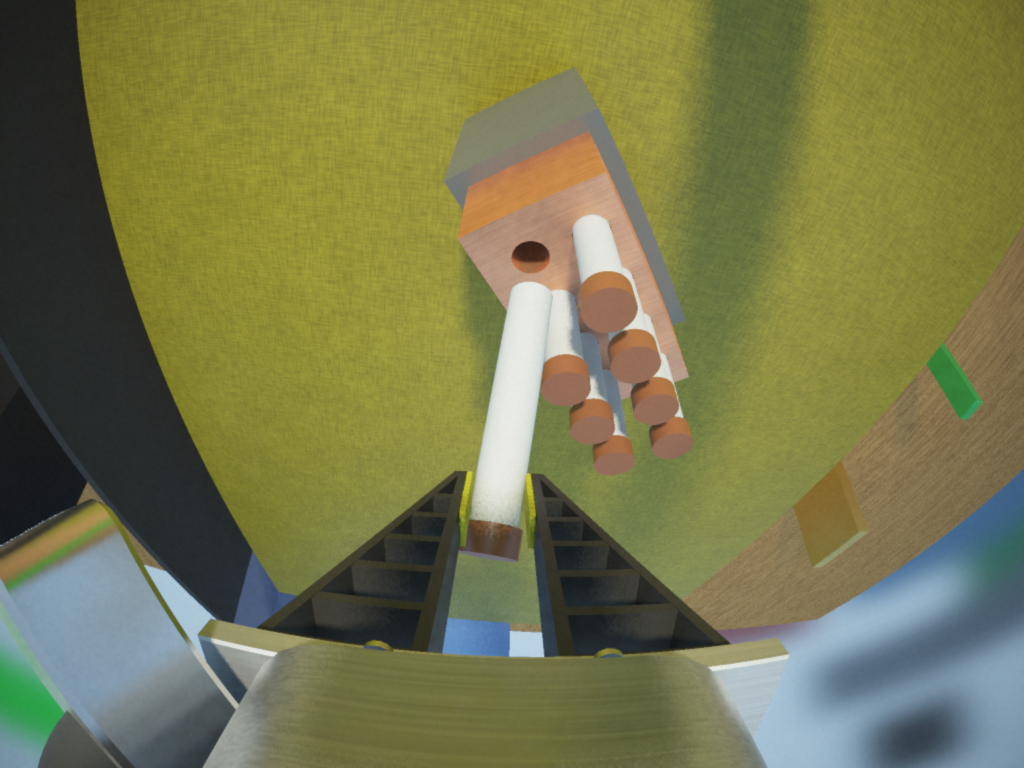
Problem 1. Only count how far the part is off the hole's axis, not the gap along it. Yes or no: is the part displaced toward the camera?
Yes
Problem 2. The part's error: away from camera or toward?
Toward the camera.
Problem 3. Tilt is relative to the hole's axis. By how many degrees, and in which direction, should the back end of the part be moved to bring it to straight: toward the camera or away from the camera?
19°, toward the camera
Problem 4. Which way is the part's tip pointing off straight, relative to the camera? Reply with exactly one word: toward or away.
toward
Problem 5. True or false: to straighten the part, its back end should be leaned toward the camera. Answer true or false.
true
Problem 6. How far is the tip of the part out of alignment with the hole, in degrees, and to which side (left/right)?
9 degrees, right
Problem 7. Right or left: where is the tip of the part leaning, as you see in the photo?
right
